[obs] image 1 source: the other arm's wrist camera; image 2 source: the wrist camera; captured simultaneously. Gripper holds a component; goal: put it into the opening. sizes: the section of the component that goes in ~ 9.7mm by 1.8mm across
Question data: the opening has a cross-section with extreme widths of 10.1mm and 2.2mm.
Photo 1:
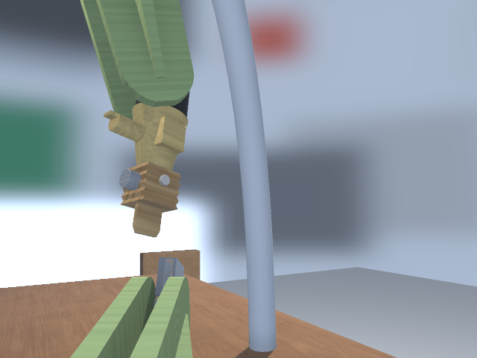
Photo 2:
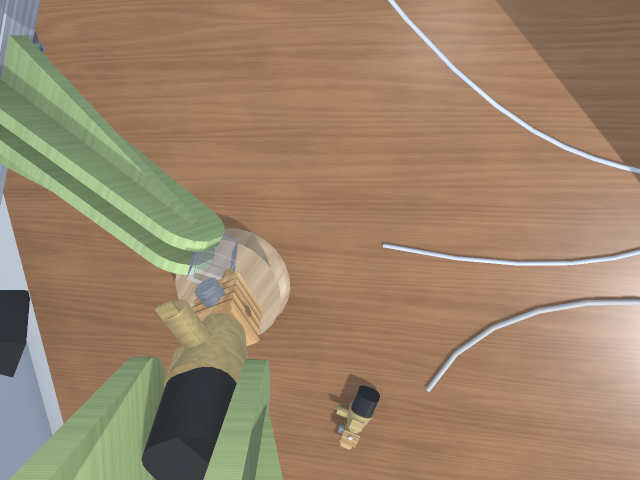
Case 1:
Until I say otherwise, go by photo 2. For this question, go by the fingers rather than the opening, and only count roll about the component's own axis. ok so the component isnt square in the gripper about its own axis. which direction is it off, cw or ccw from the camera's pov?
ccw

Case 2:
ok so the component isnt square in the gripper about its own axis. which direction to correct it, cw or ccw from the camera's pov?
cw

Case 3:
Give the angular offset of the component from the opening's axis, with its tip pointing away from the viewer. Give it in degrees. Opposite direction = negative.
0

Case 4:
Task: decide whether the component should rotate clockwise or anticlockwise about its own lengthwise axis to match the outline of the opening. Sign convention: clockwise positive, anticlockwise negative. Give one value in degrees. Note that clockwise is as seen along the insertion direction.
-38

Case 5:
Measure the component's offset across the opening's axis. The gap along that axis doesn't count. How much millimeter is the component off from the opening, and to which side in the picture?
7 mm to the right

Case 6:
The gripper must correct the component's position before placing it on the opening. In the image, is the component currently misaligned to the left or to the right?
To the right

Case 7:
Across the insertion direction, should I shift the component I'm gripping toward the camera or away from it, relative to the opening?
I should shift it away from the camera.

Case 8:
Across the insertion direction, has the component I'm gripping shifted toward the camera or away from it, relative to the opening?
It has shifted toward the camera.
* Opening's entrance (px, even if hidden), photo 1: (172, 262)
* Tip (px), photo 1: (145, 235)
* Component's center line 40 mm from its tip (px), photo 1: (160, 119)
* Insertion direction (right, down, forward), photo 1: [-0.03, 0.91, -0.42]
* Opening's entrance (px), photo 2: (210, 280)
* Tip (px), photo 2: (235, 279)
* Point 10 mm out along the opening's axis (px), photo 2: (206, 302)
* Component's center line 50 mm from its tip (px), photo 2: (199, 436)
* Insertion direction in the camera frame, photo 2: [-0.08, -0.54, 0.84]
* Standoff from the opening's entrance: 9 mm
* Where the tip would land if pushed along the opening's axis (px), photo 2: (237, 259)
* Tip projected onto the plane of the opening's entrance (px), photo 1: (141, 265)
